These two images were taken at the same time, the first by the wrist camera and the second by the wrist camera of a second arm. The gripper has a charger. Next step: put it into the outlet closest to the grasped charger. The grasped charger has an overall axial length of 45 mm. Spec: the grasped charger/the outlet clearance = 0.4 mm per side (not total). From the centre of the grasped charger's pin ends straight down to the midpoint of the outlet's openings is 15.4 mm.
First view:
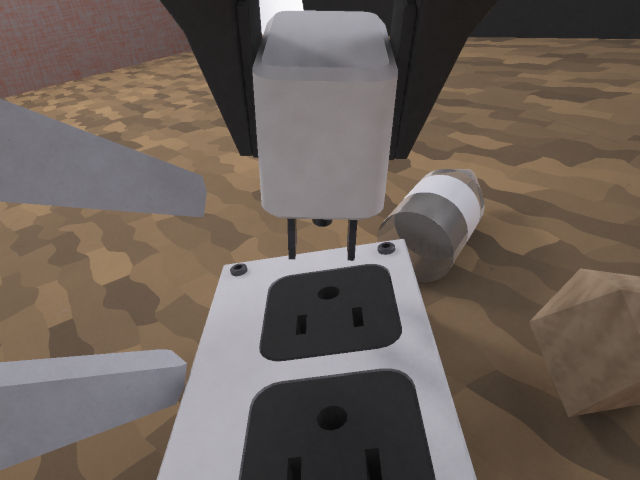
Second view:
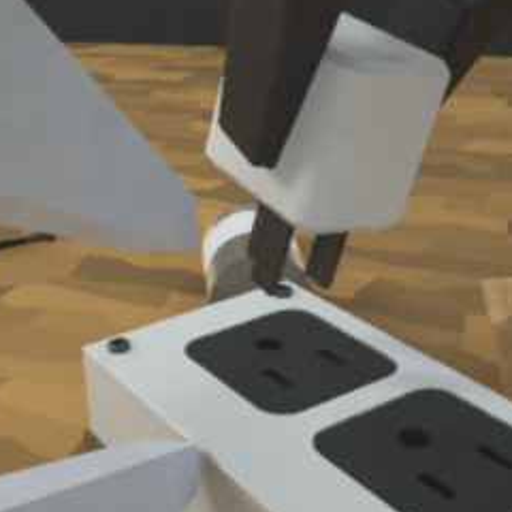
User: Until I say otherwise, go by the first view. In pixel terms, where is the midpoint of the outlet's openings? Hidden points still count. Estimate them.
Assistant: [329, 307]
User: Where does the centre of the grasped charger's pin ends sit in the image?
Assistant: [321, 237]
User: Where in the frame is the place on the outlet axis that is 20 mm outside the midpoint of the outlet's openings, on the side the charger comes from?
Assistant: [314, 231]
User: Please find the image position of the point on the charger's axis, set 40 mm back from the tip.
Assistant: [325, 62]
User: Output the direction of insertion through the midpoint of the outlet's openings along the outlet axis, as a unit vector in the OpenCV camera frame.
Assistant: [0.17, 0.87, 0.47]
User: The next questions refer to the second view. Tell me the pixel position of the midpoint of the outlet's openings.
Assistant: [287, 356]
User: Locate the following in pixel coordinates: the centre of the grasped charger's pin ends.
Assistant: [274, 272]
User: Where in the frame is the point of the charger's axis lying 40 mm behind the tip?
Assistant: [334, 60]
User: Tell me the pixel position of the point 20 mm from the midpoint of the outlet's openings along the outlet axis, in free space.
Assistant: [289, 259]
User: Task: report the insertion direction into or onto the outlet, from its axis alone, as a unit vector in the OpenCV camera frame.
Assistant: [0.05, 0.88, 0.47]
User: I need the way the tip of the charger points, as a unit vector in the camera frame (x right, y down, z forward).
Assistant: [-0.19, 0.84, 0.52]
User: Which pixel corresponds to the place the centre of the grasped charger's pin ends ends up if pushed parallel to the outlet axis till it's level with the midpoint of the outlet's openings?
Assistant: [273, 343]
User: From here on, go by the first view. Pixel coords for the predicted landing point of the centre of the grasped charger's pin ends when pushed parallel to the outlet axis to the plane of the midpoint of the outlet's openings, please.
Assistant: [332, 292]
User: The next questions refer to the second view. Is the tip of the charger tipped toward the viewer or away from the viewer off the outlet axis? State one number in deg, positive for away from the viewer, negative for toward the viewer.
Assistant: 2
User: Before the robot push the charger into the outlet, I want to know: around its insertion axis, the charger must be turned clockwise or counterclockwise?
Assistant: Counterclockwise
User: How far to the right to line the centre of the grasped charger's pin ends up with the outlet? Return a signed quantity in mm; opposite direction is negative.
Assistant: 2.7
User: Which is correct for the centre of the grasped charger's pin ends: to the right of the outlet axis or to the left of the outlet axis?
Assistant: Left
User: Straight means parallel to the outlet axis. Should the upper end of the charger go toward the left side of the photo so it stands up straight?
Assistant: Yes
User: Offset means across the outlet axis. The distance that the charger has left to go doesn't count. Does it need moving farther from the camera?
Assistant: No.
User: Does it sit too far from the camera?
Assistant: Yes.
